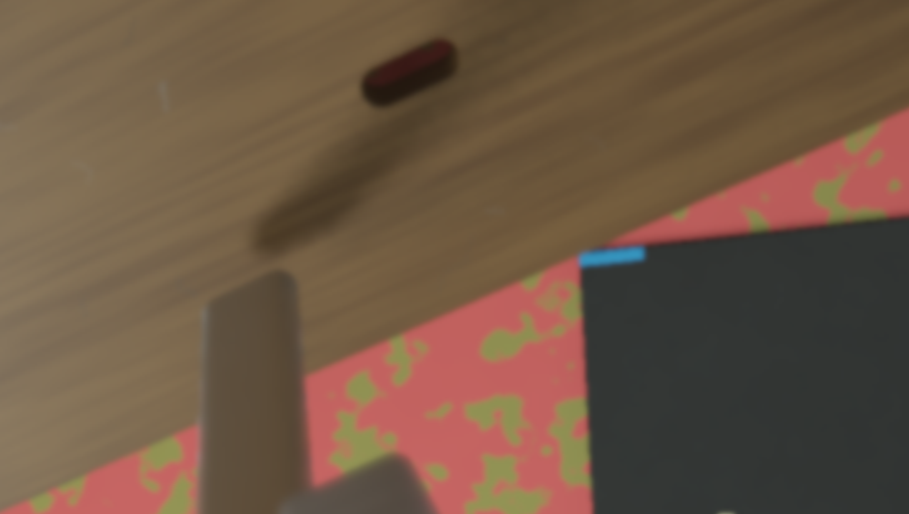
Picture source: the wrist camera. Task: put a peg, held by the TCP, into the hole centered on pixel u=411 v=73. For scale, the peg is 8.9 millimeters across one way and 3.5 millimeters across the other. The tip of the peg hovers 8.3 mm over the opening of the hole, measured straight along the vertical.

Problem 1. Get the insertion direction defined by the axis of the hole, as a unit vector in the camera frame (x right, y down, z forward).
[0.00, -0.43, 0.90]
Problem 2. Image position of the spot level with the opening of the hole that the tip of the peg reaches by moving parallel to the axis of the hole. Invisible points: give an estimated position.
(250, 269)
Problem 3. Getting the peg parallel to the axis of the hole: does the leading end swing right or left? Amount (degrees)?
1° right
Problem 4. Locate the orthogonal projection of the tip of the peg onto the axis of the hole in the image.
(417, 99)
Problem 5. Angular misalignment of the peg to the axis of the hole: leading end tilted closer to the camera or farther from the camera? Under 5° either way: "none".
none
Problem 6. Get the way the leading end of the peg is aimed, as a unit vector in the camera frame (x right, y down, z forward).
[-0.02, -0.45, 0.90]
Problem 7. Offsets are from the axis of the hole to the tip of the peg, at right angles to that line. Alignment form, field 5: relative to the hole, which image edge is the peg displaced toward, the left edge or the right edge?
Left edge
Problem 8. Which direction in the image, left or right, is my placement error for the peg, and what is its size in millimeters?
Left, 15.8 mm
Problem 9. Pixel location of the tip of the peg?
(250, 302)
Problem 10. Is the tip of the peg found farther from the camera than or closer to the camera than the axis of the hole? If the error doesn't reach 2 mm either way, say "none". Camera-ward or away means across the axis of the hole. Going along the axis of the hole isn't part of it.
farther
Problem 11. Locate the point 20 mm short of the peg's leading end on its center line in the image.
(252, 397)
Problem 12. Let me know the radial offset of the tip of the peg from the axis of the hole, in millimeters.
22.8
